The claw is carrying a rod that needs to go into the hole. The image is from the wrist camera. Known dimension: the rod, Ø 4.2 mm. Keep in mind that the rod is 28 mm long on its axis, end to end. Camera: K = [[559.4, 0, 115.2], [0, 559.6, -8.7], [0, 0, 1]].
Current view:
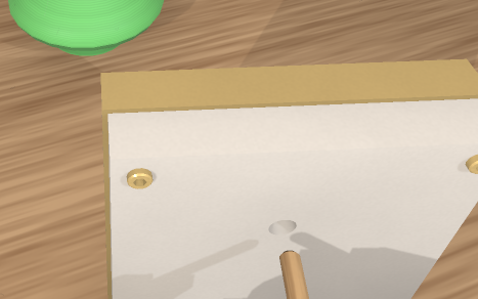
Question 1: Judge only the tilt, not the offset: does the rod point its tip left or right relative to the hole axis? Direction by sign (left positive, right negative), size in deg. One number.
-5

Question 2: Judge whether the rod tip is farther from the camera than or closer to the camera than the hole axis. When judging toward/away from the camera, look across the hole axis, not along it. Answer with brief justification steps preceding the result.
Tip at (289, 254), hole at (282, 227)
Gap along the axis ≈ 5.3 mm
Pushed straight in, it lands at (281, 229)
Its miss has a component of 1.8 px farther from the camera
Scale that way ≈ 2.41 px/mm
Offset = 1.8 / 2.41 = 0.7 mm
So: Farther

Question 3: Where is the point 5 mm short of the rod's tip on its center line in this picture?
(293, 277)

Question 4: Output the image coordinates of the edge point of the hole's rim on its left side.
(268, 230)

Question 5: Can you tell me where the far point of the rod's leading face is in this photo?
(290, 257)

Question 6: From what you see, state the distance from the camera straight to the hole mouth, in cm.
13.4 cm

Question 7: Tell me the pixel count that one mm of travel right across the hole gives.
4.8

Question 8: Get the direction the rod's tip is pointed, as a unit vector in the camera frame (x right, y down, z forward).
[0.07, -0.56, 0.83]

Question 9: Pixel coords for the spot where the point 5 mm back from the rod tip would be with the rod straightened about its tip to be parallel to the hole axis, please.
(296, 278)

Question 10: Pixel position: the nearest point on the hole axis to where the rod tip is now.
(289, 252)
